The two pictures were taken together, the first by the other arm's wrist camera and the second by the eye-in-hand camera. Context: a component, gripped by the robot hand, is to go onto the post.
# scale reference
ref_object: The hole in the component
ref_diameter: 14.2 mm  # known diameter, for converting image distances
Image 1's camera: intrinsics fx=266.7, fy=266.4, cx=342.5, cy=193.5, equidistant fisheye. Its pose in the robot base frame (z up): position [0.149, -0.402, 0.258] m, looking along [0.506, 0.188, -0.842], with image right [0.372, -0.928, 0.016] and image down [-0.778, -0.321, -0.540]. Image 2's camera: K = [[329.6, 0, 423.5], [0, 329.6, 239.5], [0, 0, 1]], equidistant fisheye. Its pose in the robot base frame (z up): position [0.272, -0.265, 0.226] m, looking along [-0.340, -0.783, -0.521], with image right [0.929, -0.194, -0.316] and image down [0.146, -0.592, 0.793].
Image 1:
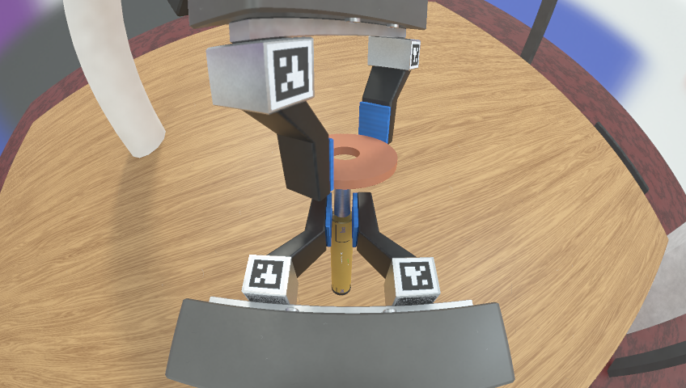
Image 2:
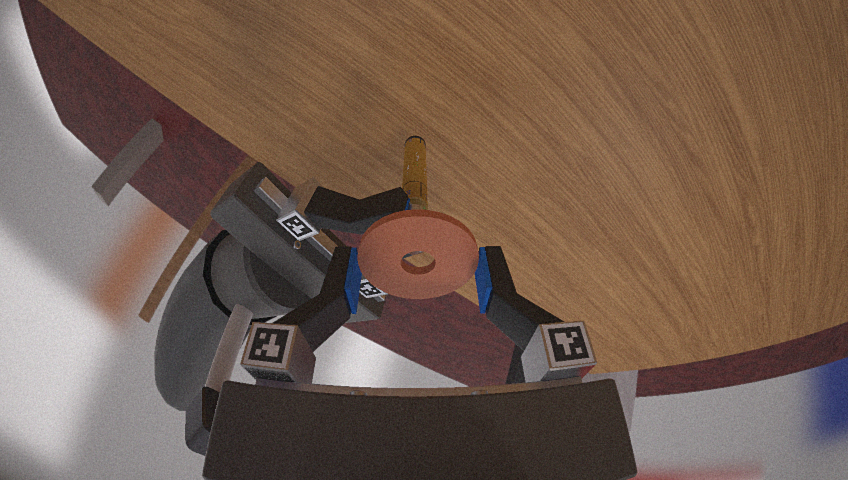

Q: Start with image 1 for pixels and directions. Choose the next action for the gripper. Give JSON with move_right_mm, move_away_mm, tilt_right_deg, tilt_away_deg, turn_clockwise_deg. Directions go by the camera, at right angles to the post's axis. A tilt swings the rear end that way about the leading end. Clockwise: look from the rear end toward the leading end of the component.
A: {"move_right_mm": -0.8, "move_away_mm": -1.6, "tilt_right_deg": 0, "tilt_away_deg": 0, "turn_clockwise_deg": 0}
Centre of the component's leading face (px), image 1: [344, 161]
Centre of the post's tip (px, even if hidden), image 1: [342, 167]
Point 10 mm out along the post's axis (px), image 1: [342, 148]
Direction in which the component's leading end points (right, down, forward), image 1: [-0.01, 0.83, 0.56]
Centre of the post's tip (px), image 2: [413, 250]
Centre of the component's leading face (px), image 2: [418, 255]
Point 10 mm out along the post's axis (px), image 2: [413, 269]
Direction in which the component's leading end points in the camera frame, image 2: [-0.01, -0.69, 0.72]
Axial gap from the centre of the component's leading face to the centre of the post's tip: 2.8 mm
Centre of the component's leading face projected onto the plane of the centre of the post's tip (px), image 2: [418, 250]
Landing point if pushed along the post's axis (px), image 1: [344, 166]
